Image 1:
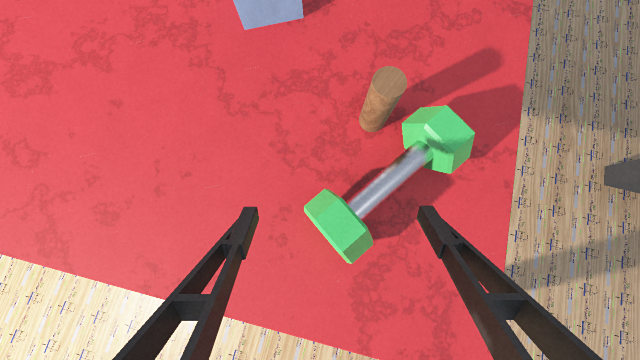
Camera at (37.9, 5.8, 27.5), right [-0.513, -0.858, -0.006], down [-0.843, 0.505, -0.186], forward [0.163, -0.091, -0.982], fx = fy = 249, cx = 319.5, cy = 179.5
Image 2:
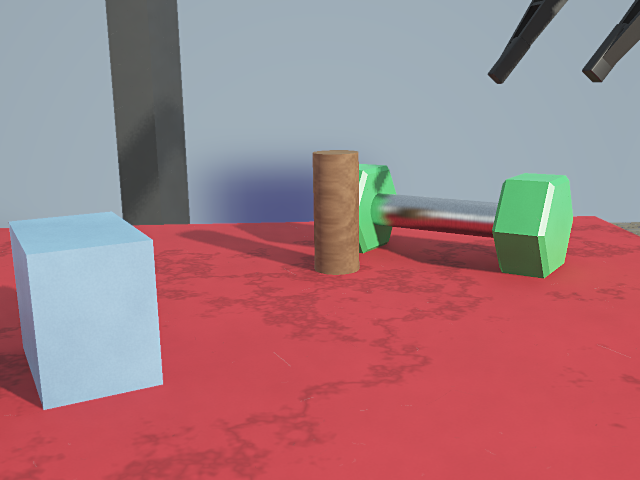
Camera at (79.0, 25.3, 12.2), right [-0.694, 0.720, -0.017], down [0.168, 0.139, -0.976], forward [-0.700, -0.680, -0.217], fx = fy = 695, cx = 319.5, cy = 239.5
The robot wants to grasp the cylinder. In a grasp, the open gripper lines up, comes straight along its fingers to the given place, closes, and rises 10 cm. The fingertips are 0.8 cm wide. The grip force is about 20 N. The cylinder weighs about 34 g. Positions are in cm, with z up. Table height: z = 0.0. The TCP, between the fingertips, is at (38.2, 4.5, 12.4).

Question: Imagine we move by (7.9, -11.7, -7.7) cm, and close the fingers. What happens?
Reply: It's held firmly, and lifts cleanly.

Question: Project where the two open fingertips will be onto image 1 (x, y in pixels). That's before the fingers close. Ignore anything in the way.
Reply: (342, 88) and (438, 88)

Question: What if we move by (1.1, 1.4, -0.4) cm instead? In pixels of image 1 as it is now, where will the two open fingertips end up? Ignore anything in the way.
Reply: (232, 209) and (386, 208)

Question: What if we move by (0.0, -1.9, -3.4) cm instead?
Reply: (291, 202) and (420, 202)

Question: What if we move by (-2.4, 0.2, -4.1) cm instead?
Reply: (285, 245) and (413, 245)

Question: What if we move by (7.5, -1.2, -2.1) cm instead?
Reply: (231, 118) and (360, 117)

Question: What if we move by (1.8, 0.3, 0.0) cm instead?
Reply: (240, 190) and (396, 189)

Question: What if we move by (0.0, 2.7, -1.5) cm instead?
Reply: (228, 235) and (375, 234)

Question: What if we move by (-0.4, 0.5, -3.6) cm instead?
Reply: (267, 223) and (397, 223)

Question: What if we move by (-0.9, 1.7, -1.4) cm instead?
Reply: (248, 240) and (396, 239)
